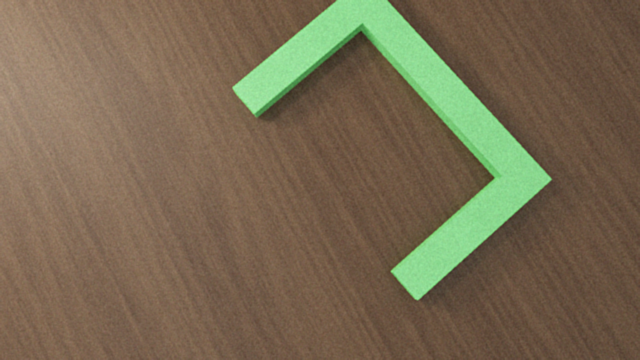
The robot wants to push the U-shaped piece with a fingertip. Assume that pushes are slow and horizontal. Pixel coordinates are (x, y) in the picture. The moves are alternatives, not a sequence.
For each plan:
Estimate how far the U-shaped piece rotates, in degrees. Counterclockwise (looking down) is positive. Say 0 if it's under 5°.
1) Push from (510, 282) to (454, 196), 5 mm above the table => 0
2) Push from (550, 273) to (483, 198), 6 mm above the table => 0
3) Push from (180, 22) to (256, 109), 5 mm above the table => 8
